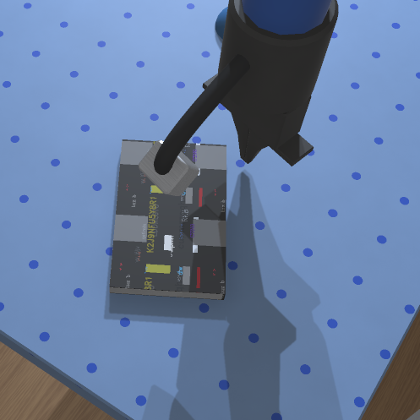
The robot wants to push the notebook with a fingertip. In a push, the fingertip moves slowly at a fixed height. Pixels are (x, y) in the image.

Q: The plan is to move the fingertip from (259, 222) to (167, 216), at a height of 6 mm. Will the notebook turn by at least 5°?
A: No.

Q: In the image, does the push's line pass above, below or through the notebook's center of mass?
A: Through it

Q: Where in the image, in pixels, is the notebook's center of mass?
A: (170, 215)
